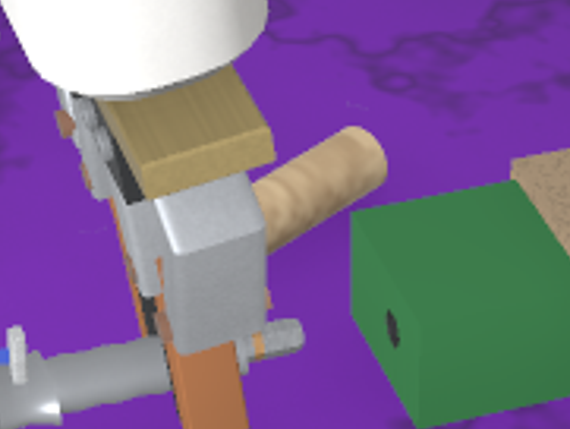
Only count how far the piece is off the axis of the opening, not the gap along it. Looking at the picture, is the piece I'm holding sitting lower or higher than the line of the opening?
higher
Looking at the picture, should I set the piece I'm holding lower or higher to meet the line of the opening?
lower
